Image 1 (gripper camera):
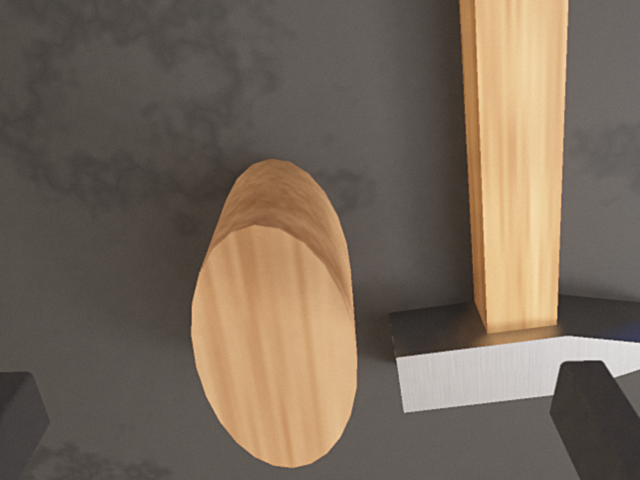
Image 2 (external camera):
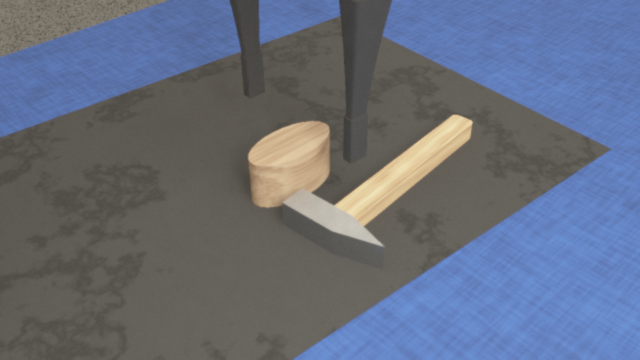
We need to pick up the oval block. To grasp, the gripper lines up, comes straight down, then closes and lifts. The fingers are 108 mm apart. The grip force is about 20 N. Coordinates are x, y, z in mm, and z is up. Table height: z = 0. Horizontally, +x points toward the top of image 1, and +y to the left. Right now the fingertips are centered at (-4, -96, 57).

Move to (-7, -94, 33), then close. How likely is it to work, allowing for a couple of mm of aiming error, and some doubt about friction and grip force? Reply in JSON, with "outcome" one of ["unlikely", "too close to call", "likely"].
{"outcome": "likely"}

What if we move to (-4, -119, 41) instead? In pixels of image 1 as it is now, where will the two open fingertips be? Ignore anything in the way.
(170, 349) and (629, 339)
